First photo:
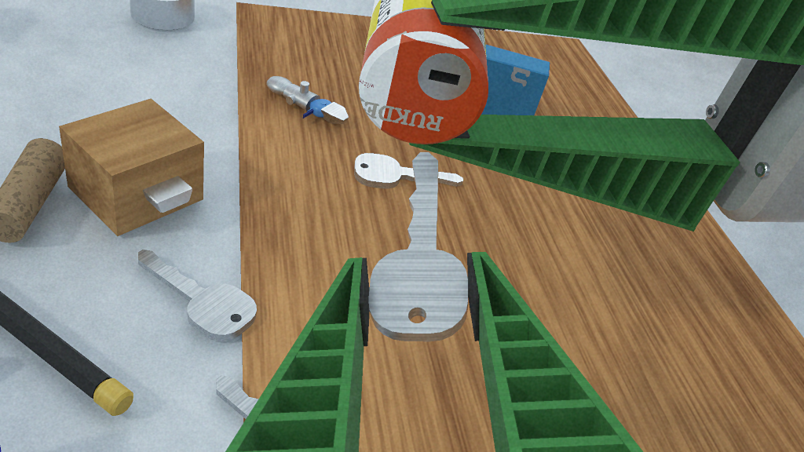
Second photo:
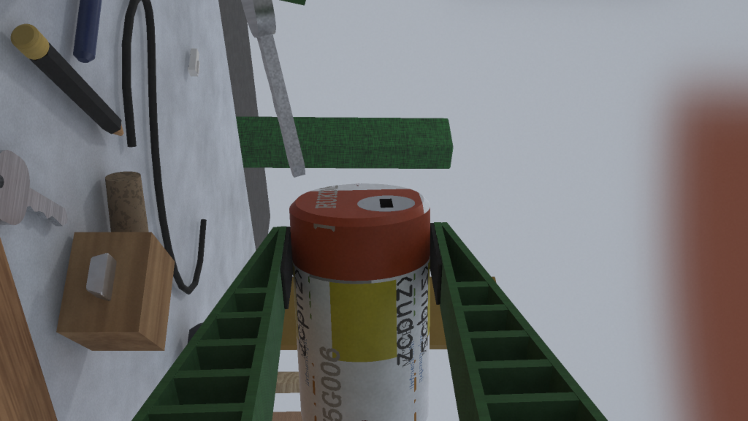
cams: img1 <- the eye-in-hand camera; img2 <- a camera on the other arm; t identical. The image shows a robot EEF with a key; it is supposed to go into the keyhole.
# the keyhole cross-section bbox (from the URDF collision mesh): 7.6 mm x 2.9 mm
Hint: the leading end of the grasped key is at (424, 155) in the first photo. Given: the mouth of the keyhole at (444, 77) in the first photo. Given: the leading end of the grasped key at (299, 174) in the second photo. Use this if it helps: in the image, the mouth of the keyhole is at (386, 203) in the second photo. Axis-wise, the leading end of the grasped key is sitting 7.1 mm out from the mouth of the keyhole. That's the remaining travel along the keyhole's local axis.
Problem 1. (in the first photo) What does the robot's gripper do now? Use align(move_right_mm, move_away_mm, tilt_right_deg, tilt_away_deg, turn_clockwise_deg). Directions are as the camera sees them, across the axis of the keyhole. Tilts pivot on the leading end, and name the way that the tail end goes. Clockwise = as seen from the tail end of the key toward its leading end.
align(4.3, -19.3, 0, -11, 15)
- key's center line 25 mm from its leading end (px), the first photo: (421, 232)
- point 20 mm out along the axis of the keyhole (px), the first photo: (443, 121)
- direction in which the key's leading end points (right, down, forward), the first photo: [0.05, -0.80, 0.60]
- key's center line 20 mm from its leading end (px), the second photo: (277, 88)
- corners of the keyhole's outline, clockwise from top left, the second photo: (379, 199), (391, 198), (393, 207), (380, 208)
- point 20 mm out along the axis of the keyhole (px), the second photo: (384, 116)
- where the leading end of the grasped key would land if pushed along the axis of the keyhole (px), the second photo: (300, 205)
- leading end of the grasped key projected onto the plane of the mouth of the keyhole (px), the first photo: (425, 139)
